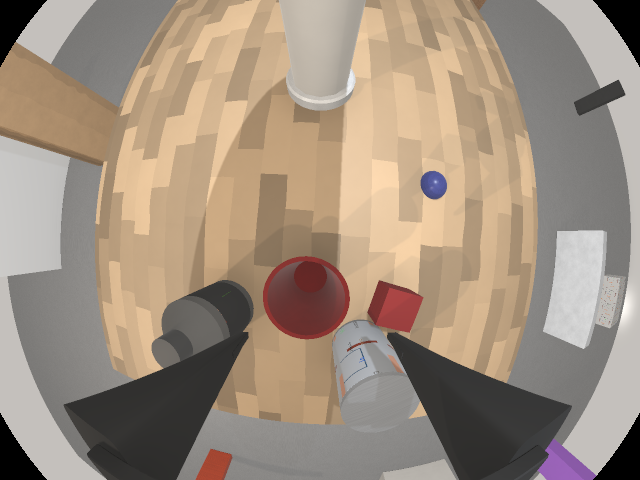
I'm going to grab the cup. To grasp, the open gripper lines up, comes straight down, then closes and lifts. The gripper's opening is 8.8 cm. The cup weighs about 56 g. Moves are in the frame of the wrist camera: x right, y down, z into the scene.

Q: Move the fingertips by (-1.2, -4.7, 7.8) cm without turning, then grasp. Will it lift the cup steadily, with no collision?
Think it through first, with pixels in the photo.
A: Open fingertips: (258, 253) and (352, 254)
Their height above the table: 5.1 cm
Way in: clear.
The fingers overlap it by 4.9 cm from their tips.
They meet a corner or a slope.
That's too steep for friction to hold.
Answer: No
